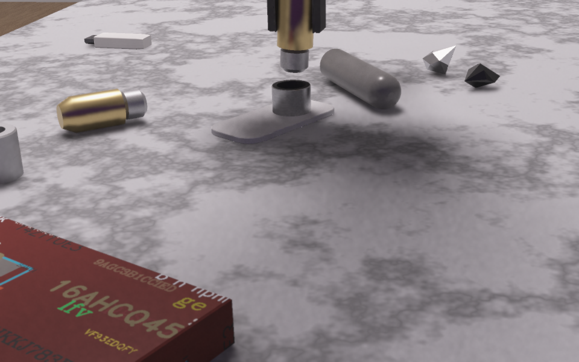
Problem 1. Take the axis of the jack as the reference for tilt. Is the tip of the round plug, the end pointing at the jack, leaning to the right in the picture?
No
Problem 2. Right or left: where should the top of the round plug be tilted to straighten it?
left
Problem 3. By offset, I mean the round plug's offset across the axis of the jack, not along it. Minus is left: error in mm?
2 mm
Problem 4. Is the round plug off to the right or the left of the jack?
It's off to the right.
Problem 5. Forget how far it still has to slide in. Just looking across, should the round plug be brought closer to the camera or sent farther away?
closer
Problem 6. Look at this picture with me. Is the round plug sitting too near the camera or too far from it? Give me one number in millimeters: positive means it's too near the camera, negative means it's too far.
-5 mm
